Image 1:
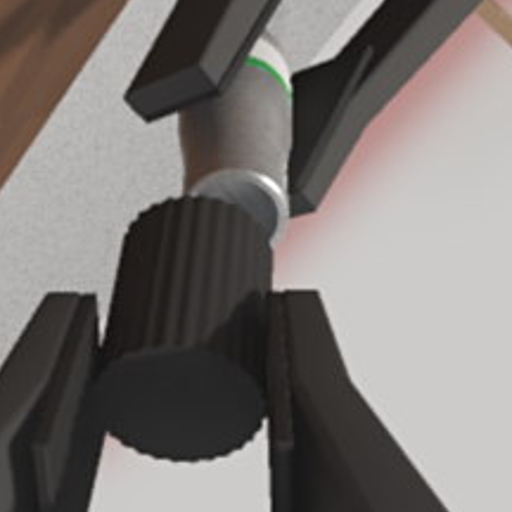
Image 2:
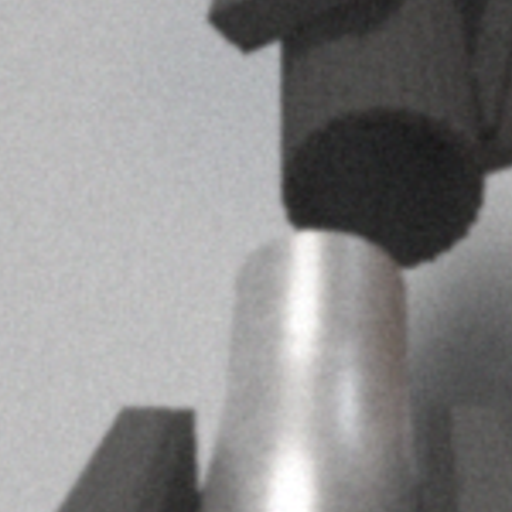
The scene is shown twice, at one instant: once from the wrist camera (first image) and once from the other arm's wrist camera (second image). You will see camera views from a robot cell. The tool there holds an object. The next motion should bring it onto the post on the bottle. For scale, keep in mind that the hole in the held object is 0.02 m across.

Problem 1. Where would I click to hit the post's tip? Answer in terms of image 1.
[234, 218]

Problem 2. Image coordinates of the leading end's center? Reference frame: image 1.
[197, 256]

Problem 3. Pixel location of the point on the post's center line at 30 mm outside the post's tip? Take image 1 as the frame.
[233, 325]

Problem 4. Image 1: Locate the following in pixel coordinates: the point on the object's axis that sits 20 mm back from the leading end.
[186, 346]

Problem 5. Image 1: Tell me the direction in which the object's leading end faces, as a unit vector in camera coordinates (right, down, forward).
[0.04, -0.71, 0.70]

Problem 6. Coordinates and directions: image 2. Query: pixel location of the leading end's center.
[383, 193]

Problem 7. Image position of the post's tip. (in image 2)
[321, 291]

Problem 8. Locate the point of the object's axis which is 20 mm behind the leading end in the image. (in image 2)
[376, 93]

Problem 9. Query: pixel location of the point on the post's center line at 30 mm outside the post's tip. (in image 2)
[329, 105]

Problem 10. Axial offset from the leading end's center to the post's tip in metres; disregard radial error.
0.0173 m

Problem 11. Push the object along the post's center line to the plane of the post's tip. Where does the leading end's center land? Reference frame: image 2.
[382, 305]

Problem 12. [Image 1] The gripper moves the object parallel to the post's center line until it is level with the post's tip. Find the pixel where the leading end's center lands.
[200, 198]

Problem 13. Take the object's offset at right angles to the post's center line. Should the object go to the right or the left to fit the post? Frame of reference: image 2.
It should go to the left.

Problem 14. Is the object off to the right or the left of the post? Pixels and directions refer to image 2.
It's off to the right.

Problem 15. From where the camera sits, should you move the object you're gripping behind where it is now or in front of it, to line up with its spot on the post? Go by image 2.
In front

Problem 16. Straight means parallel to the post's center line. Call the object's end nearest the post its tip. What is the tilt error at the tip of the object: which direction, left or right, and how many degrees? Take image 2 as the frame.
Right, 3°

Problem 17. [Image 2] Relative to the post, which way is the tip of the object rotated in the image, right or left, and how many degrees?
Right, 3 degrees

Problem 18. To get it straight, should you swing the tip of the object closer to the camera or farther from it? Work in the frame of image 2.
farther

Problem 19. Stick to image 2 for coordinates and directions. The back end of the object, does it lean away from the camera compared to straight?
Yes
